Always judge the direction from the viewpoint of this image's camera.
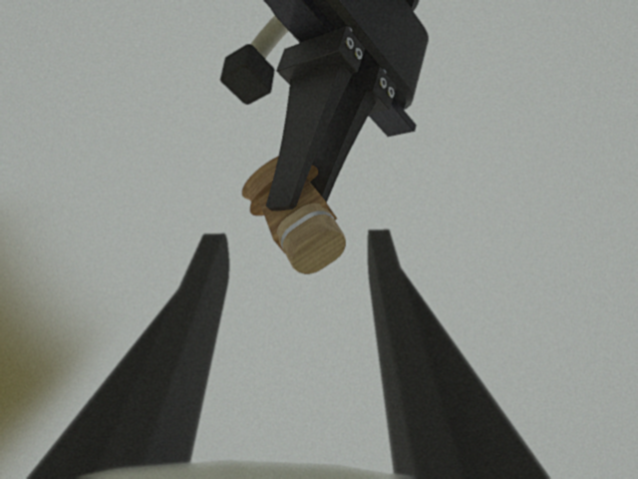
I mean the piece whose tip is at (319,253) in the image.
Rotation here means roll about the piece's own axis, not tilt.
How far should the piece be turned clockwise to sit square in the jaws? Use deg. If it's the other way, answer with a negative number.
-11

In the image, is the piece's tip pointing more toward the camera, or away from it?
toward

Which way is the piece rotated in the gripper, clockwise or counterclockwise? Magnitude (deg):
11 degrees clockwise
